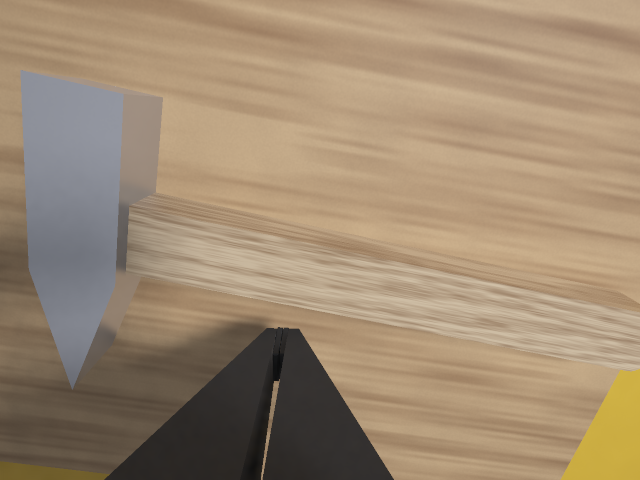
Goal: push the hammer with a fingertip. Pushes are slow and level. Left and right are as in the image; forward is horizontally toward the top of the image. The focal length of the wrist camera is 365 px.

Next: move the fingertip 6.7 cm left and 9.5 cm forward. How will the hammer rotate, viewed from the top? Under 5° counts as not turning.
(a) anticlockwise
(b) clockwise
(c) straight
a

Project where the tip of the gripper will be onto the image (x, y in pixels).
(0, 16)

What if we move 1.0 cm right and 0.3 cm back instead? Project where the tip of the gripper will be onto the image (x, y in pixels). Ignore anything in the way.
(313, 347)
